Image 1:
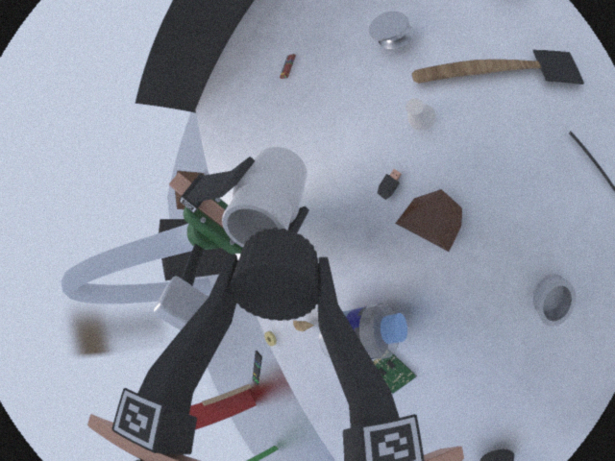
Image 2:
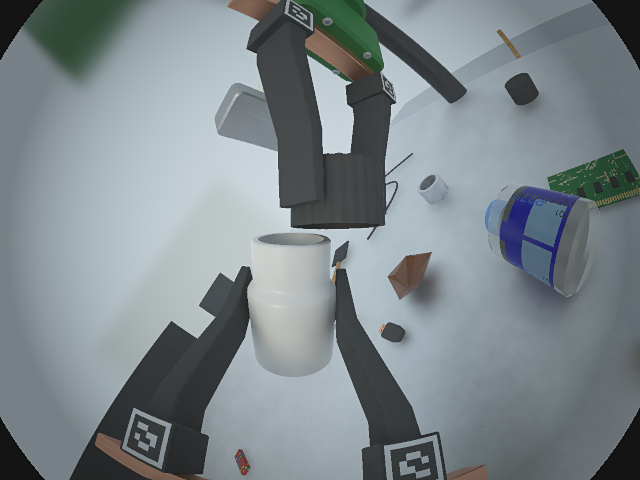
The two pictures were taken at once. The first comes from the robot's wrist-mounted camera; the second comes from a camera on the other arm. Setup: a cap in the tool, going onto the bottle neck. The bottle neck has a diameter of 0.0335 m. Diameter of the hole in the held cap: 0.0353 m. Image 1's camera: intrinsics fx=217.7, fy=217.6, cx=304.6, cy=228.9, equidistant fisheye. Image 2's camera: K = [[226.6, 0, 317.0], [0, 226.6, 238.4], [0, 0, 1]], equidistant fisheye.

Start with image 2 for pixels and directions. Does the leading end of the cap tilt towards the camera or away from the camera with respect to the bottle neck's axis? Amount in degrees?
Towards, 11°
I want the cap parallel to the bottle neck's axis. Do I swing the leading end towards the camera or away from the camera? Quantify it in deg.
Away, 11°
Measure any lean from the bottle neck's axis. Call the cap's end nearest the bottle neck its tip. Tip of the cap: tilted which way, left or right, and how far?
2° to the right
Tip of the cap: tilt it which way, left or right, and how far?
2° to the left
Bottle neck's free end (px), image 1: (252, 230)
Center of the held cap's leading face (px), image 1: (279, 259)
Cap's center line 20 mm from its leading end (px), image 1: (275, 289)
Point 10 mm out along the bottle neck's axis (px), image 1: (246, 245)
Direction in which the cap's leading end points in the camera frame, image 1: [0.01, -0.57, 0.82]
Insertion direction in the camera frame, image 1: [0.13, -0.69, 0.71]
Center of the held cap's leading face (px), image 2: (337, 226)
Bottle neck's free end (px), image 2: (290, 238)
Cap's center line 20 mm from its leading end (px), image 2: (336, 179)
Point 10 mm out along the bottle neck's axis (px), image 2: (290, 214)
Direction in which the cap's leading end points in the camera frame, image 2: [0.02, 1.00, -0.02]
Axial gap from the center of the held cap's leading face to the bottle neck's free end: 5 mm
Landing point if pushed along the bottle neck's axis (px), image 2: (337, 238)
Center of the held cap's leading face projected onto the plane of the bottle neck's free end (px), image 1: (281, 251)
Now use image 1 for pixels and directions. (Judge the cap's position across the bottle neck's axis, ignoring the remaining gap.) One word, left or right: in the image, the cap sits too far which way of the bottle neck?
right
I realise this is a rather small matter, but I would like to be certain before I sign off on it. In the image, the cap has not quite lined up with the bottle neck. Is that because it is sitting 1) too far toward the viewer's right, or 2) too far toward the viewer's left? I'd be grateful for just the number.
1
